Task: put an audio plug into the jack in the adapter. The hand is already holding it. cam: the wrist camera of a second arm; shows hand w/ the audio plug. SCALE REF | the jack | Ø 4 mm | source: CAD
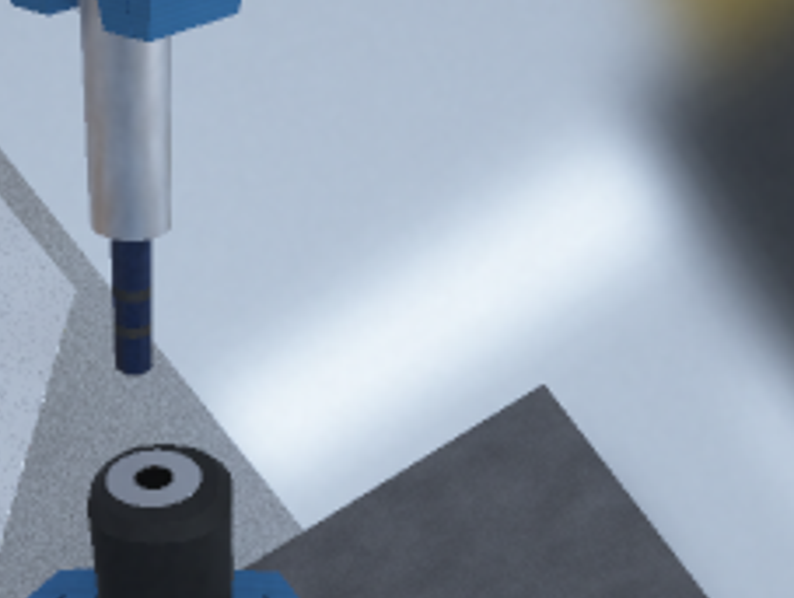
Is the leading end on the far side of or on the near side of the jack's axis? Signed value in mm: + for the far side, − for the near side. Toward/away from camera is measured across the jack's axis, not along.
0.7
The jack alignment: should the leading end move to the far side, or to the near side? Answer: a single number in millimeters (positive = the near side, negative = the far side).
0.7
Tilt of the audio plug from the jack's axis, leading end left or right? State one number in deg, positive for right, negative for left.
-3
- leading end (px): (134, 369)
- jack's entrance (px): (153, 477)
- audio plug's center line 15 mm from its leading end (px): (130, 213)
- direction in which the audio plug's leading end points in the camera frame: [-0.06, 0.79, 0.62]
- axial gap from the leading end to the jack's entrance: 12.0 mm
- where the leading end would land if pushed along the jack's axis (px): (142, 474)
